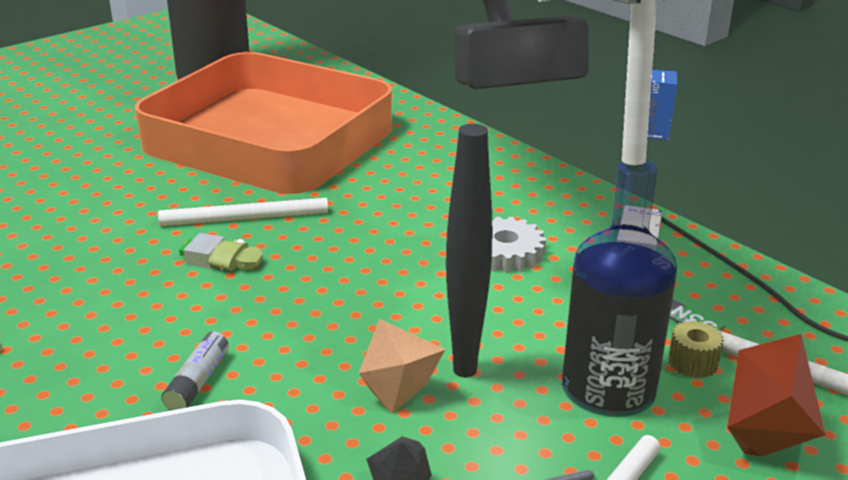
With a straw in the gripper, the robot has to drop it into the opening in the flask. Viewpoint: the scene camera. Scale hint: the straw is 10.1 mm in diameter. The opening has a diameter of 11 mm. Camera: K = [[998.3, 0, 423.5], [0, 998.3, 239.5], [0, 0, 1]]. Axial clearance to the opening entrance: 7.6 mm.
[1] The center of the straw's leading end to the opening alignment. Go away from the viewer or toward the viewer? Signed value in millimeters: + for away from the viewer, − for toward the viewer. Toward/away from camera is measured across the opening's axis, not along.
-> 9.2
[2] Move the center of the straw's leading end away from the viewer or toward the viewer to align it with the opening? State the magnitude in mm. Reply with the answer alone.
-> Away, 9.2 mm
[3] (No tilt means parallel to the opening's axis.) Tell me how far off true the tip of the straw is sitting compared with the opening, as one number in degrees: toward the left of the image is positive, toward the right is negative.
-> -3°
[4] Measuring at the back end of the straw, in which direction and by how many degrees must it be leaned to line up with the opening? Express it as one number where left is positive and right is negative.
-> -3°
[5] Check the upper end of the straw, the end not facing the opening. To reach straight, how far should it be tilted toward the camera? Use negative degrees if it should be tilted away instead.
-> 5°
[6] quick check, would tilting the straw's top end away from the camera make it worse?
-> yes
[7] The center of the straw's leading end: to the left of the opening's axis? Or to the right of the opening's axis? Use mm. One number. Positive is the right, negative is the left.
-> -2.2
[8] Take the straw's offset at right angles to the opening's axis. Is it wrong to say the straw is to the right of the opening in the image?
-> Yes
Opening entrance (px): (638, 166)
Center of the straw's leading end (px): (633, 160)
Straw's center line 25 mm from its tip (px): (637, 106)
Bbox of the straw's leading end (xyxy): [622, 156, 645, 164]
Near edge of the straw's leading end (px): (633, 164)
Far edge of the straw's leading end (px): (634, 156)
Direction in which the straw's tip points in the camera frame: [0.03, 0.90, 0.44]
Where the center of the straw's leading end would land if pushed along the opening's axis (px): (631, 175)
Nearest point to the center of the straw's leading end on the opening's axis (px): (640, 151)
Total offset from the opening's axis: 9.5 mm
